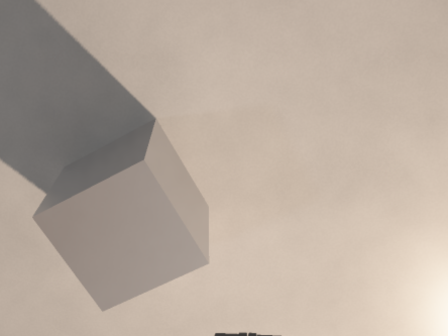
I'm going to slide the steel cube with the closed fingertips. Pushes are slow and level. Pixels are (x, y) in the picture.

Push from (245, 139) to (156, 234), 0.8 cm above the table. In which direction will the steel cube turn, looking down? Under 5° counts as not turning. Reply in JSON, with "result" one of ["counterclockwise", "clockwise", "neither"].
{"result": "clockwise"}
